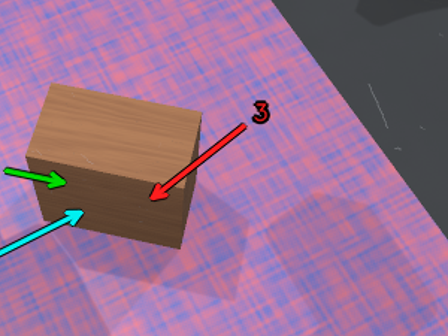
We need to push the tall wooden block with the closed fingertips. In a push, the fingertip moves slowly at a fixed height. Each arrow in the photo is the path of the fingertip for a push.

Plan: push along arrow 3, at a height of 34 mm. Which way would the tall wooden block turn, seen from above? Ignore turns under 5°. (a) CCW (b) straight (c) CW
c
